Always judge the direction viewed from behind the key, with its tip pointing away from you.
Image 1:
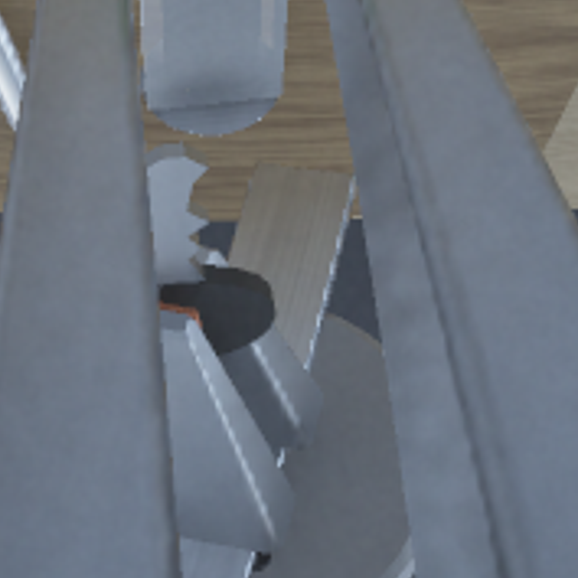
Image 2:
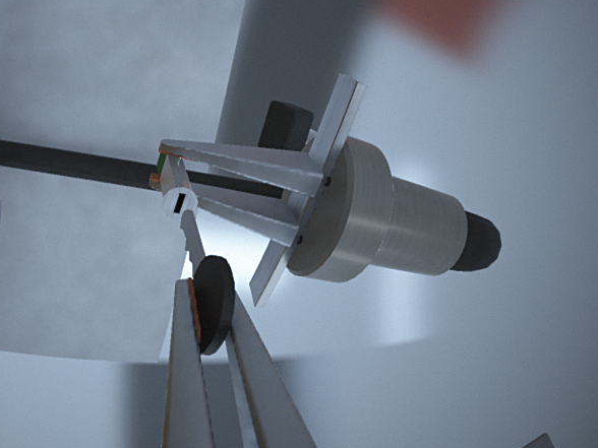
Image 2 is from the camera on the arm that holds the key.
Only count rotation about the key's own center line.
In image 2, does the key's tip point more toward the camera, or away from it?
Away

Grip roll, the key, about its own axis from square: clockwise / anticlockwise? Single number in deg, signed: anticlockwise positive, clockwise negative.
-21.3

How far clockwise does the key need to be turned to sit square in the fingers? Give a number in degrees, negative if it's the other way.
-21.3
